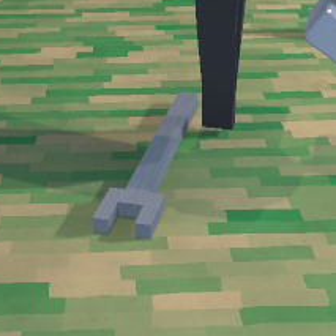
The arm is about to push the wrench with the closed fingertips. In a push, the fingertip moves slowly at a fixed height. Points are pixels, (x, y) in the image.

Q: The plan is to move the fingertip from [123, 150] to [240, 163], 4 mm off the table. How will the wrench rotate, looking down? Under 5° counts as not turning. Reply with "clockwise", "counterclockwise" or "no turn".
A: clockwise
